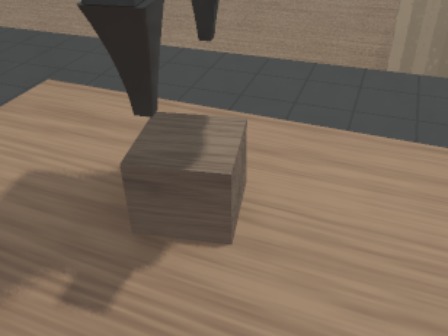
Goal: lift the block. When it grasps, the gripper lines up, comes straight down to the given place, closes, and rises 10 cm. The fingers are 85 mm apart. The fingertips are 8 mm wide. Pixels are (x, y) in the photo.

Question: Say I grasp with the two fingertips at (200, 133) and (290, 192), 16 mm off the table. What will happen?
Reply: It slips out as the fingers close.
